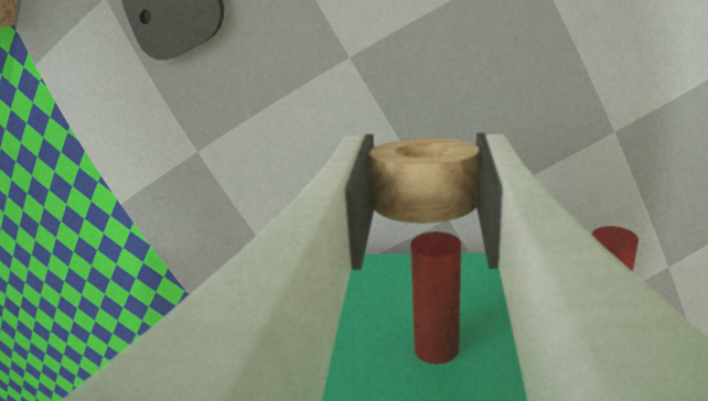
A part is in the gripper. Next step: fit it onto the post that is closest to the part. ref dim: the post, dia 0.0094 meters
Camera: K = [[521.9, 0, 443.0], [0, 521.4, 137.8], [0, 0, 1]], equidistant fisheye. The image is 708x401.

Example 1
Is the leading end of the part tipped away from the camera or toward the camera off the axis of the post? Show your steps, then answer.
If it were straight, the part would be seen about 64° from end-on
It's seen about 70° from end-on
Its tail end leans 70 - 64 = 6° away from the camera, so its leading end points toward the camera
So: toward
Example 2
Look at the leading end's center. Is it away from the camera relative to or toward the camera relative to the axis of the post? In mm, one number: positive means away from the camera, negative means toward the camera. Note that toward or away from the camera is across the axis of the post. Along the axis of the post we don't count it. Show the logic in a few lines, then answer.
Leading end at (426, 204), post at (435, 243)
Gap along the axis ≈ 7.0 mm
Pushed straight on, it lands at (426, 238)
Its miss has a component of 5.8 px away from the camera
Scale that way ≈ 2.66 px/mm
Offset = 5.8 / 2.66 = 2.2 mm
So: +2.2
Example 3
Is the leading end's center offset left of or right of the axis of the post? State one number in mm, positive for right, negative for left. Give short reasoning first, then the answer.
Leading end at (426, 204), post at (435, 243)
Gap along the axis ≈ 7.0 mm
Pushed straight on, it lands at (426, 238)
Its miss has a component of 9.4 px left
Scale that way ≈ 5.43 px/mm
Offset = 9.4 / 5.43 = 1.7 mm
So: -1.7
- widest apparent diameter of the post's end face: 51 px
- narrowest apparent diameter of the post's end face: 25 px
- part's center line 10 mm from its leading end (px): (424, 150)
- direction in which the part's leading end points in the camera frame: [0.02, 0.98, 0.22]
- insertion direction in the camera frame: [0.00, 0.95, 0.31]
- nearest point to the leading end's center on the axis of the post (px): (435, 209)
